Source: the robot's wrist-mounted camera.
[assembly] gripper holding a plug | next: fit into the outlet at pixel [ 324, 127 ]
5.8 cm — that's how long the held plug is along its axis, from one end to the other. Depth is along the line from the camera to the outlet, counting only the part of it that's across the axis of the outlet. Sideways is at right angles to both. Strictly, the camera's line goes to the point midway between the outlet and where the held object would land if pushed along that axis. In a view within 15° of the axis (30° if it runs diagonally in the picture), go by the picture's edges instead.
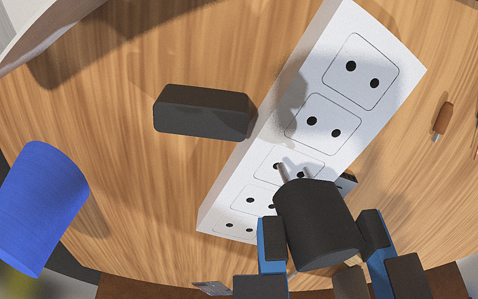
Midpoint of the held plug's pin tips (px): [293, 166]
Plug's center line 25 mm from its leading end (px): [309, 202]
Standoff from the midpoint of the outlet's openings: 12.4 mm
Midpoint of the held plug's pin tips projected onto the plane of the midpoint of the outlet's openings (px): [289, 152]
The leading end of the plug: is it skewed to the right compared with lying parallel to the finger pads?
No
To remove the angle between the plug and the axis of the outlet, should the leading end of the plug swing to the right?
Yes
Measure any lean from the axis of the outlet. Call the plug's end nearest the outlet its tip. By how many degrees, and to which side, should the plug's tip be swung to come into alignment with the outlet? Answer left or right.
8 degrees, right
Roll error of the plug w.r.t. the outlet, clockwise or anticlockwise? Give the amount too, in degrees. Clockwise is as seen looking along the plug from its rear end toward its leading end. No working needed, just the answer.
1° anticlockwise
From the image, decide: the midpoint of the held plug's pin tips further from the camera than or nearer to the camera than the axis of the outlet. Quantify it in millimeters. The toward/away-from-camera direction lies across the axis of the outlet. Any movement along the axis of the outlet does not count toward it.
8.9 mm further
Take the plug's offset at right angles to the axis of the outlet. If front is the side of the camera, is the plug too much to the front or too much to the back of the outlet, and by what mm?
Too much to the back, 8.9 mm.
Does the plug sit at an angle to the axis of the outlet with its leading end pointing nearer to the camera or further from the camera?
Nearer
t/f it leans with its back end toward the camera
false
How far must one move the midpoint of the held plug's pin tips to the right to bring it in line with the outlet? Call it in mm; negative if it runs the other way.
25.0
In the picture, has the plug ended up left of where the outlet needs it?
Yes
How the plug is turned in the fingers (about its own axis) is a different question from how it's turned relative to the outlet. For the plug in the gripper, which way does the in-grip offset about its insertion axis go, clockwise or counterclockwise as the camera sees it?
clockwise
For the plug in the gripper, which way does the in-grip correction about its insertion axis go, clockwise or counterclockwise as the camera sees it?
counterclockwise
